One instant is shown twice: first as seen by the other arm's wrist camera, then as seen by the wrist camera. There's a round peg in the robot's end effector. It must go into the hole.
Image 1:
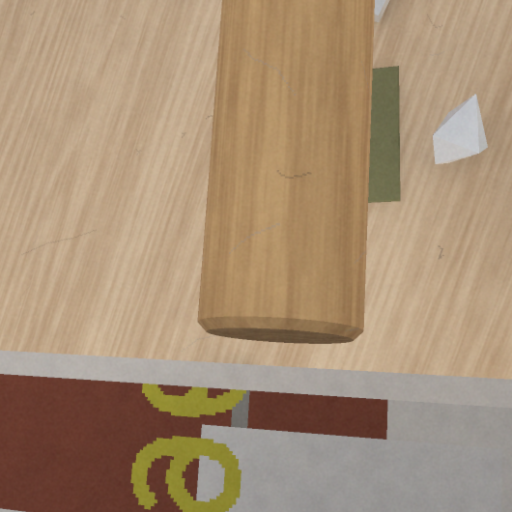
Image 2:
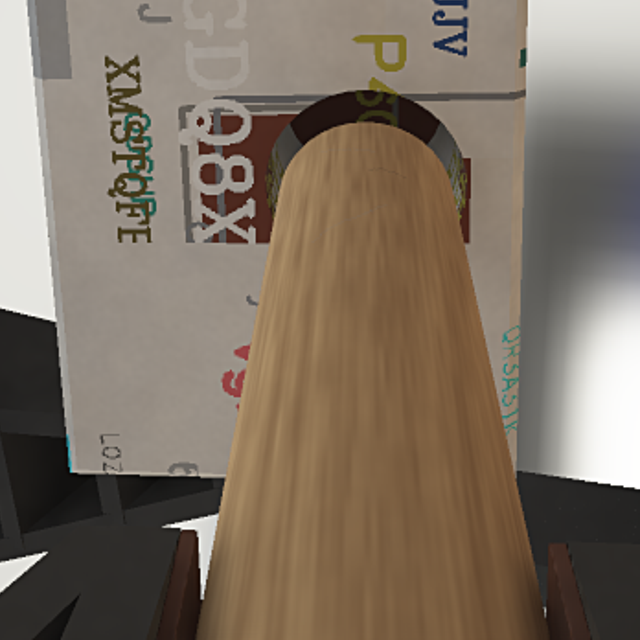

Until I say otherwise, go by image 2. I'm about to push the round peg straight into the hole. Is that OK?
Yes. It's lined up and straight, so guide it straight in.
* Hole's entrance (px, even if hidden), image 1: (276, 379)
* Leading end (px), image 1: (279, 336)
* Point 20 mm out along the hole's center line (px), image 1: (290, 136)
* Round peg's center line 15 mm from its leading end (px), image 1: (289, 155)
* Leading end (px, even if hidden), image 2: (365, 201)
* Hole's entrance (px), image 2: (365, 186)
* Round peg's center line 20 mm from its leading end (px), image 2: (366, 324)
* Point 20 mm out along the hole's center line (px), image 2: (366, 299)
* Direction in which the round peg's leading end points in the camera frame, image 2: [0.12, -0.27, 0.95]
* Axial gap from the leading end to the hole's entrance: 3.4 mm
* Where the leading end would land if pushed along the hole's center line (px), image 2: (365, 186)
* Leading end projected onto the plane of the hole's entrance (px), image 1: (276, 379)
